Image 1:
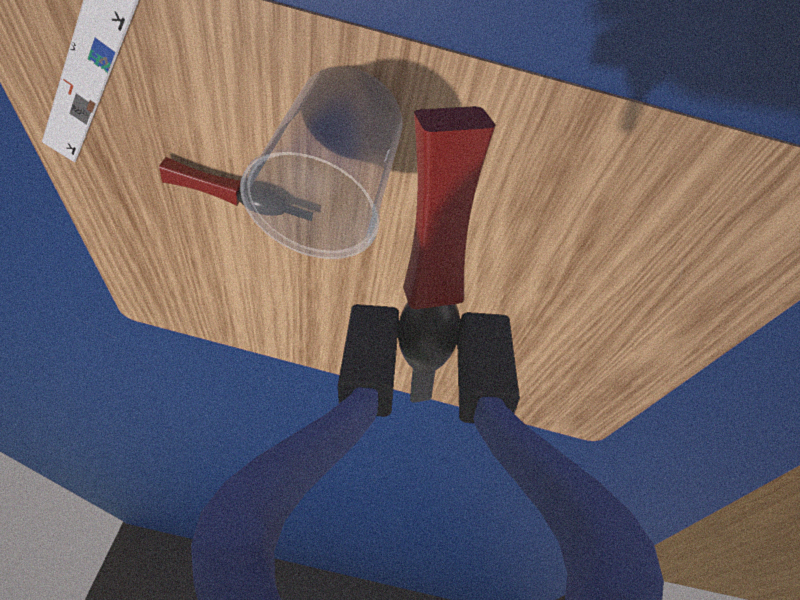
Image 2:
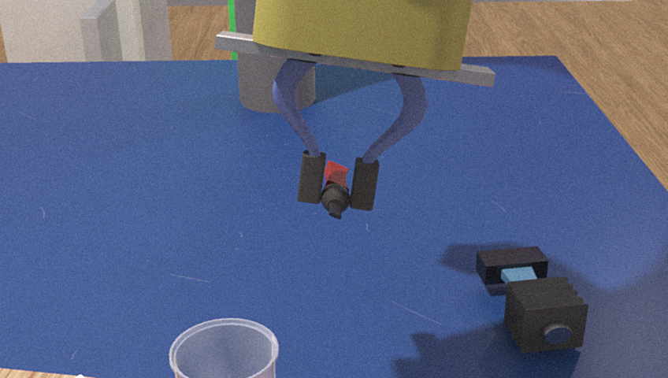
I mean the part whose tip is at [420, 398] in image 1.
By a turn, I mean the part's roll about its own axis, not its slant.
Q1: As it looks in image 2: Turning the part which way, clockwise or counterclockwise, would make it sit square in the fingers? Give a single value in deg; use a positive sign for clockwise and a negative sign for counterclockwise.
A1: -16
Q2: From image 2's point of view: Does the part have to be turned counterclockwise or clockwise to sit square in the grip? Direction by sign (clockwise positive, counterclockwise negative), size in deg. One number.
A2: -16
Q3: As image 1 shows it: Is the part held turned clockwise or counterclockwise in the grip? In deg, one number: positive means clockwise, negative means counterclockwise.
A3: -16
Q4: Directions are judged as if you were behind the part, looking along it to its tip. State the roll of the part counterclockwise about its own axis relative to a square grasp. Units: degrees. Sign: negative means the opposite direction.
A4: 16
